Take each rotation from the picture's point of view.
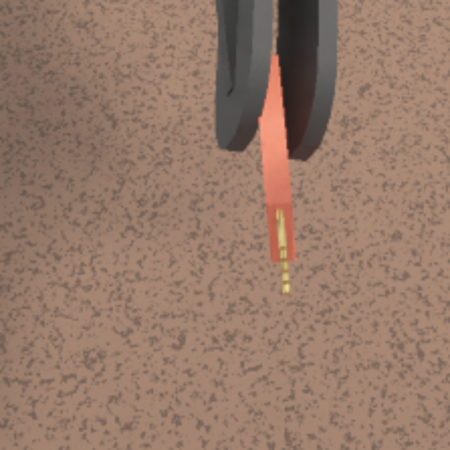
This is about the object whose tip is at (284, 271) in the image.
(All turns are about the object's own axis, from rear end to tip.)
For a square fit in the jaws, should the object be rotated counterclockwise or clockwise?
clockwise
